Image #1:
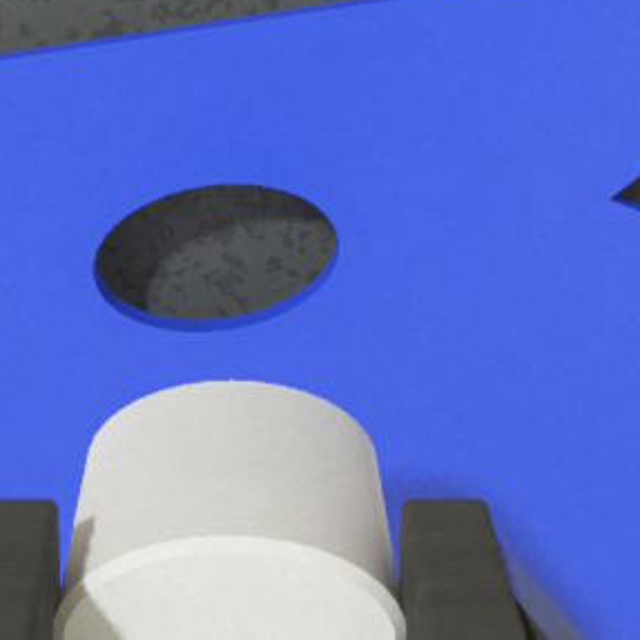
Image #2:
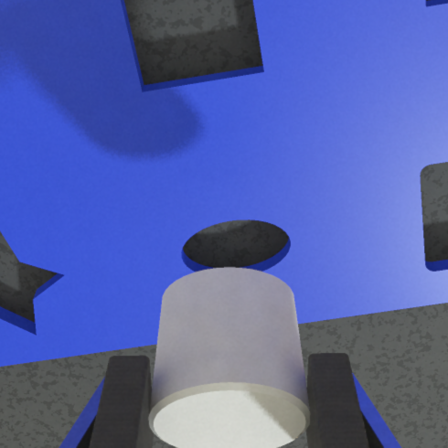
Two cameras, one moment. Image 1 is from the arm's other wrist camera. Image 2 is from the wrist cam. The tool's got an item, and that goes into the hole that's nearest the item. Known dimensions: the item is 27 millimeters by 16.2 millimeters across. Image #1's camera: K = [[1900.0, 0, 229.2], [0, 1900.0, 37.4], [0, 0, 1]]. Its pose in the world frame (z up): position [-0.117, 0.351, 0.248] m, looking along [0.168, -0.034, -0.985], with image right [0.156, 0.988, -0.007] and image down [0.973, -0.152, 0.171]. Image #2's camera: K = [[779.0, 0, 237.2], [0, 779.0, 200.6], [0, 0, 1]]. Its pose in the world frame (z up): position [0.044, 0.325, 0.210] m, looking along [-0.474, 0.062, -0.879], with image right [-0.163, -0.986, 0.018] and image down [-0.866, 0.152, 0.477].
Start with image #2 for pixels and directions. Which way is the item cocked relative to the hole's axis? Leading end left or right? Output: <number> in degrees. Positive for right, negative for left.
0
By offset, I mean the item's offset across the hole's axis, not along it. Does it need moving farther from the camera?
Yes.
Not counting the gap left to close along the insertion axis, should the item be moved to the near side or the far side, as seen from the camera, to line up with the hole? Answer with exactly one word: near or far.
far
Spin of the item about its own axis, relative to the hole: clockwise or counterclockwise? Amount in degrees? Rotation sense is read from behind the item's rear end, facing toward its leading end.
clockwise, 9°
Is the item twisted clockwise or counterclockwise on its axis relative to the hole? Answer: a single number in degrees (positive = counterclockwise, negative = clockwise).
-9
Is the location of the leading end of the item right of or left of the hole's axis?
left
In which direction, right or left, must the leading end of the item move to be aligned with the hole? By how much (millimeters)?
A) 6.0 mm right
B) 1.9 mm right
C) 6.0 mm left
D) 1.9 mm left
B
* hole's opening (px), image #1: (215, 258)
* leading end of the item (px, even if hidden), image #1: (232, 459)
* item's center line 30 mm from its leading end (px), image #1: (229, 609)
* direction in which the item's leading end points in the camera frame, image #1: [0.01, -0.17, 0.99]
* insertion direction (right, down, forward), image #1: [0.01, -0.17, 0.99]
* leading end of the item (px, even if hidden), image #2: (228, 298)
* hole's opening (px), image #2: (235, 249)
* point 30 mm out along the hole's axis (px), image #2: (238, 323)
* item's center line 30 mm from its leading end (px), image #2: (229, 401)
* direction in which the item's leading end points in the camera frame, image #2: [-0.02, -0.48, 0.88]
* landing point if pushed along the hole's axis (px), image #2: (227, 216)
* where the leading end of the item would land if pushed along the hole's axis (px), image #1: (233, 341)
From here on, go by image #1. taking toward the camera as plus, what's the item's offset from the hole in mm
-9.5 mm
